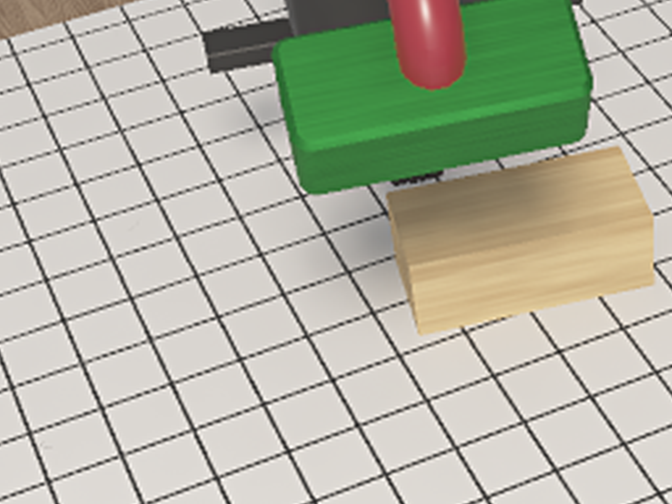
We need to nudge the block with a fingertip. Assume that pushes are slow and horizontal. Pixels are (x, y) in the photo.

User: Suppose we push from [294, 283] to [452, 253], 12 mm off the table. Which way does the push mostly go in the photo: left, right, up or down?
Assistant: right

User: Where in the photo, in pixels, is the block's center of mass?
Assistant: [520, 239]

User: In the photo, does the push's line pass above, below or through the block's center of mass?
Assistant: Through it

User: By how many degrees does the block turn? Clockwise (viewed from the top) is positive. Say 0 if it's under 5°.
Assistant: 0
